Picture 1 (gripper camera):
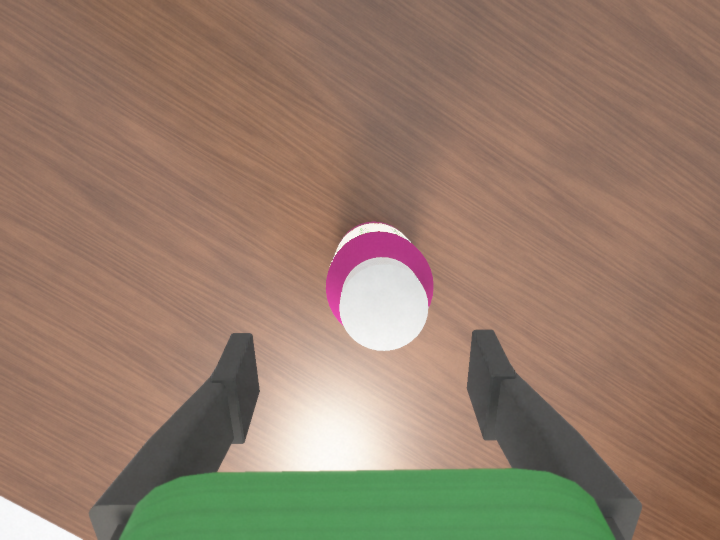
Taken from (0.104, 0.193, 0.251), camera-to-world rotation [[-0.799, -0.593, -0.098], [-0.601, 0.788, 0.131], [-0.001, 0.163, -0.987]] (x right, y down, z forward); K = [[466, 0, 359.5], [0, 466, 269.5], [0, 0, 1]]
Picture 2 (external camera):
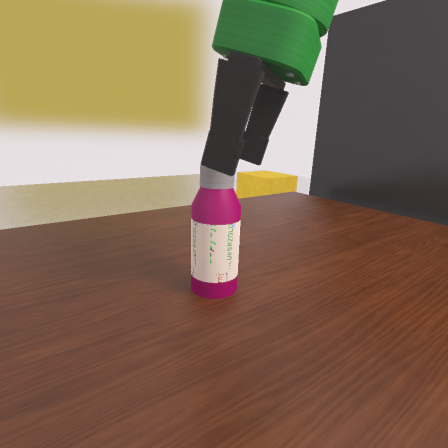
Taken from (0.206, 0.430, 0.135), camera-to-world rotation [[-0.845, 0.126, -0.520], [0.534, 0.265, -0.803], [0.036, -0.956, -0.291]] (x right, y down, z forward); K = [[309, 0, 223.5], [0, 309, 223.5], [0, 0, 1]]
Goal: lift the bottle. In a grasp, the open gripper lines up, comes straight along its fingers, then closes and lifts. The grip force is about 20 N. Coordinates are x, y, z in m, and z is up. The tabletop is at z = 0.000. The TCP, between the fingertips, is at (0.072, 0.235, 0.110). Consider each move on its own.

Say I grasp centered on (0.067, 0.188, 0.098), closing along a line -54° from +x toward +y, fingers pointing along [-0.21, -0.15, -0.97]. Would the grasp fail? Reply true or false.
true

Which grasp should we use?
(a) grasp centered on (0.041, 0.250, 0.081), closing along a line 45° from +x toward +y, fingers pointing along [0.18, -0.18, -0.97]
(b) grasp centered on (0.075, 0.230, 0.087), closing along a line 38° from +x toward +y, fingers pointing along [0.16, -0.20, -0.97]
(b)

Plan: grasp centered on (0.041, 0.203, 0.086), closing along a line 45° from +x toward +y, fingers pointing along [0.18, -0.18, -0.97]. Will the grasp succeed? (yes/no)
no

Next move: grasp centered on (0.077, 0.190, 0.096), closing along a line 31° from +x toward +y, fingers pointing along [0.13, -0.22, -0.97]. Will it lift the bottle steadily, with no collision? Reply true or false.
false

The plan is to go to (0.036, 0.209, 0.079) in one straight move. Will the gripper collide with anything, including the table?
Yes

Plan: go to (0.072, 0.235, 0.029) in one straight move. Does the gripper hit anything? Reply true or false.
true

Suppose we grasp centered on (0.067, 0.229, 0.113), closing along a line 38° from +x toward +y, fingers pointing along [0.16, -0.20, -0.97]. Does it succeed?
No
